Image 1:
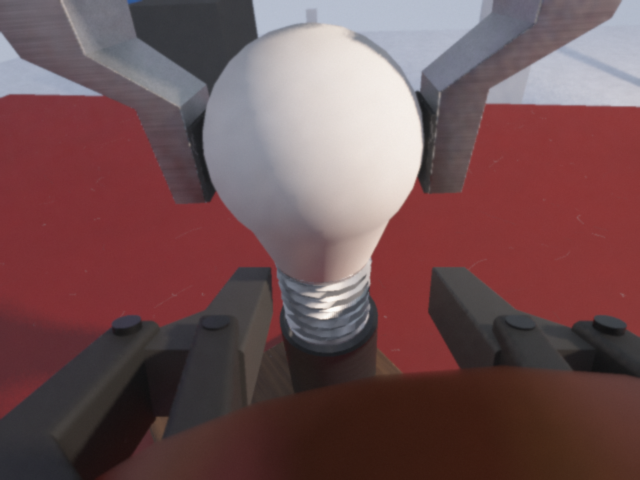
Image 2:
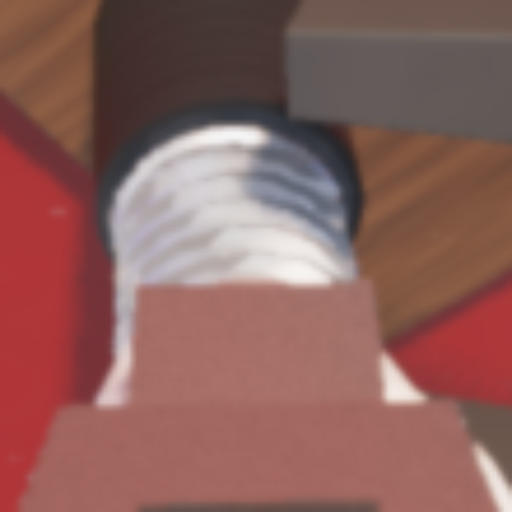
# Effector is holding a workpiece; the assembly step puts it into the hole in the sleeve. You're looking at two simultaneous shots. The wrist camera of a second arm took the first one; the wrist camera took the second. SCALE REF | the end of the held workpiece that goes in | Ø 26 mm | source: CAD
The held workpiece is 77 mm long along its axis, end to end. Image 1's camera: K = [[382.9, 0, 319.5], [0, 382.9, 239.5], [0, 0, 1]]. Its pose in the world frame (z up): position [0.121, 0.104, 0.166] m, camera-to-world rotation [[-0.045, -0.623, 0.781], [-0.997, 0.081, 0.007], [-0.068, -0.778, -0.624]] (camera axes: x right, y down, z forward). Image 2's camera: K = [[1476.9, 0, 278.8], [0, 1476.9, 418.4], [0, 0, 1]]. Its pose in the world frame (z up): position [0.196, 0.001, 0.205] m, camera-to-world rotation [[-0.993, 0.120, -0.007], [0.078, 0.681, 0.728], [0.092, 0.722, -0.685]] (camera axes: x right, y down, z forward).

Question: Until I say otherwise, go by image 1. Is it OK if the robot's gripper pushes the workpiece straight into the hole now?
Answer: Yes. It's lined up and straight, so slide it straight in.
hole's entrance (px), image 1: (328, 314)
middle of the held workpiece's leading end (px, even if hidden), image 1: (327, 312)
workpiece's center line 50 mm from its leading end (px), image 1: (315, 164)
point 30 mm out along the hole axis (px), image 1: (322, 236)
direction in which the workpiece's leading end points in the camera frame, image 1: [0.07, 0.78, 0.62]
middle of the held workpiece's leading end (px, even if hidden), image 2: (228, 217)
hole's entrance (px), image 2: (230, 212)
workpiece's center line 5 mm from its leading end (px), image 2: (231, 245)
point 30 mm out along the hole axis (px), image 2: (252, 405)
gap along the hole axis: 0.4 mm
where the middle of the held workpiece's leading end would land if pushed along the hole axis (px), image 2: (228, 214)
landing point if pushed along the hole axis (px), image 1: (327, 313)
